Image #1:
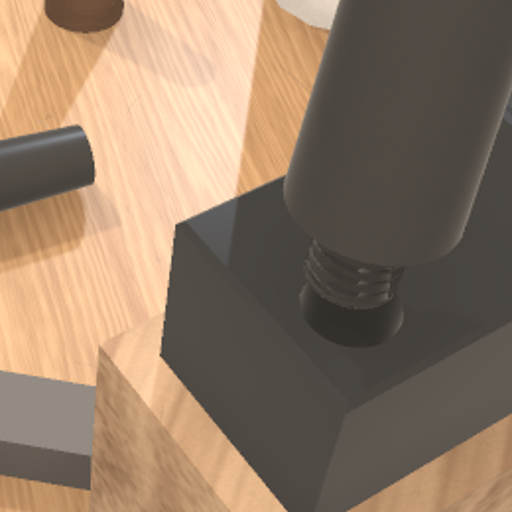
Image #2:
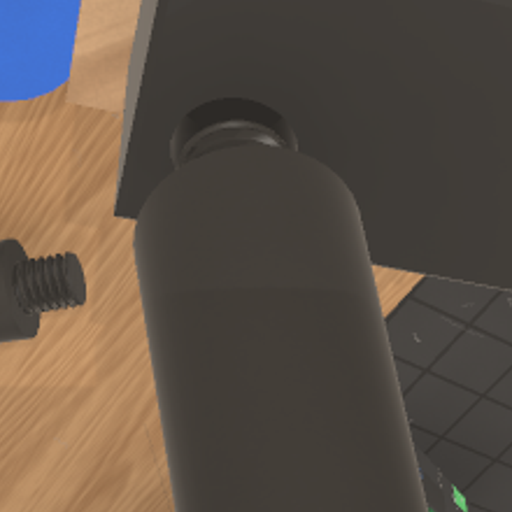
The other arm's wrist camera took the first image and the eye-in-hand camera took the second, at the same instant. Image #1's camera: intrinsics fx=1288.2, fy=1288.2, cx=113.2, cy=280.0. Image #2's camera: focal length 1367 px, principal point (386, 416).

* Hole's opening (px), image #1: (351, 306)
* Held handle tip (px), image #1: (349, 277)
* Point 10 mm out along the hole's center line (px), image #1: (362, 267)
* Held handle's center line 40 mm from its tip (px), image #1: (414, 78)
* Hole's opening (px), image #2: (234, 152)
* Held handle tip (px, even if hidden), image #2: (234, 167)
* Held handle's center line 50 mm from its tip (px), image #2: (286, 432)
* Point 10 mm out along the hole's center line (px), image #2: (234, 196)
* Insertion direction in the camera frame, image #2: [-0.08, -0.72, 0.69]
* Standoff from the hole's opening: 6.0 mm
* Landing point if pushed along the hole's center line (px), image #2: (234, 141)
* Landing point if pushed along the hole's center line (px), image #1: (343, 300)
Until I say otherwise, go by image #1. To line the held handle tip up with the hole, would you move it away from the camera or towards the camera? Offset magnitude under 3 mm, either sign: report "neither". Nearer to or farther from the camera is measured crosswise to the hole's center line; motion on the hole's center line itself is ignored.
neither
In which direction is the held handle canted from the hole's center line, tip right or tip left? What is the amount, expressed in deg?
Left, 1 deg
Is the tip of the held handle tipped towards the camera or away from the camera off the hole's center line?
Towards
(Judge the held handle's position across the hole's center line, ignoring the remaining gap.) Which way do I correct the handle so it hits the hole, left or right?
right
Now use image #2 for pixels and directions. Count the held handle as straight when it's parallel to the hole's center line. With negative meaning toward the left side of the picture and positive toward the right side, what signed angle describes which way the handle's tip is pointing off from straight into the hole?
-6°
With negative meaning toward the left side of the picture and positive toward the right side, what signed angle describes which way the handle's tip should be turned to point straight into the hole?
+6°
